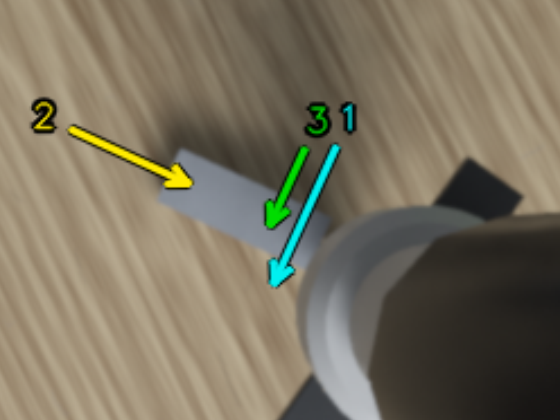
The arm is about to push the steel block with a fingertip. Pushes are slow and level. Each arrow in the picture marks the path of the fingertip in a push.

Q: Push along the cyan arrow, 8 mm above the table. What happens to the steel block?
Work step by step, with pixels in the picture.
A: The push goes from (335, 147) to (274, 282).
In the picture, it goes mostly down.
The center of mass is at (243, 209).
The push's line passes right of the center of mass.
Pushing down, right of the center of mass, turns it clockwise.
Answer: It slides, and turns clockwise by about 50° (seen from above).
